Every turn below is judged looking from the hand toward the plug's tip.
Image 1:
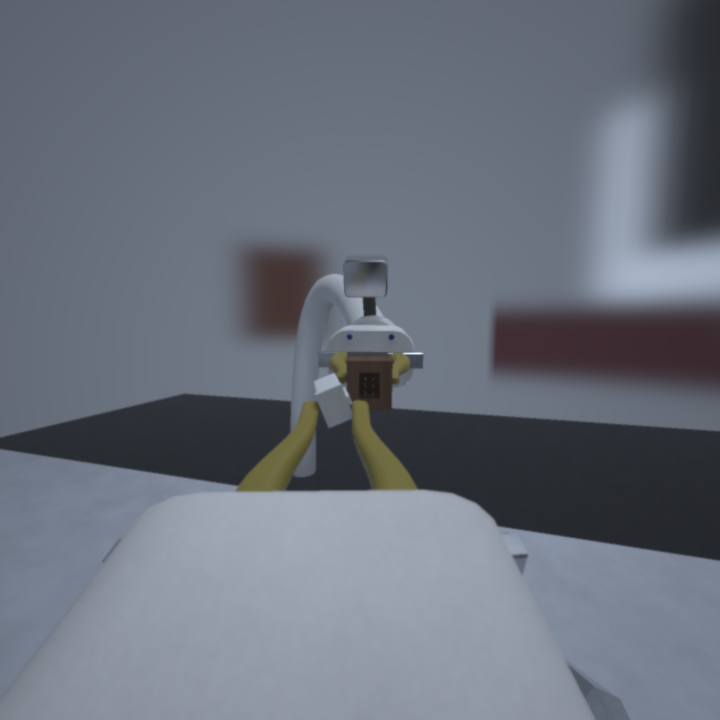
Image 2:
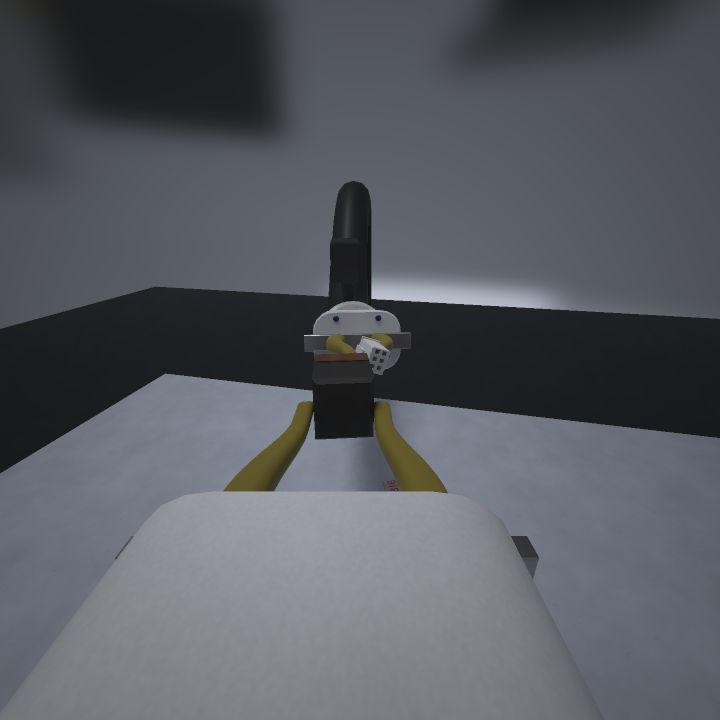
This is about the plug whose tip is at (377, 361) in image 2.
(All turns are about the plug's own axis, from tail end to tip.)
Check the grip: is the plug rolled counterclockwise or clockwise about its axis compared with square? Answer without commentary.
counterclockwise

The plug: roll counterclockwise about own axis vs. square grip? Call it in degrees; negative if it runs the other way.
20.0
